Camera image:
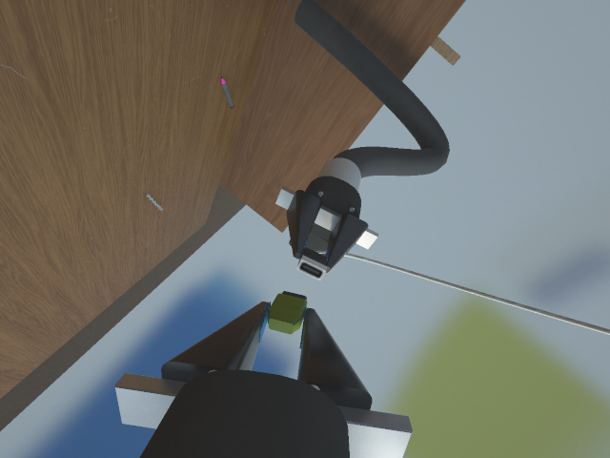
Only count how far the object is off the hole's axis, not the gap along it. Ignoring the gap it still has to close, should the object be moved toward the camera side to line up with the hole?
Yes
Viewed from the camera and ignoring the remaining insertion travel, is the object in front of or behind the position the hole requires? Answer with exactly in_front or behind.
behind
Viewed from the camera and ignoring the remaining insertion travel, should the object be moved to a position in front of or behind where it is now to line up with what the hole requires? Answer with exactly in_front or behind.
in_front
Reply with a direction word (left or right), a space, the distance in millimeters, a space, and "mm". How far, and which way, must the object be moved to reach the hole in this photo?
right 7.0 mm
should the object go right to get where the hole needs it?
yes
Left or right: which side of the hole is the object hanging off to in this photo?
left
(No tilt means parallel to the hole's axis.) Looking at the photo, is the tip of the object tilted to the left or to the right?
To the right.
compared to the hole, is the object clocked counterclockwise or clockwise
counterclockwise
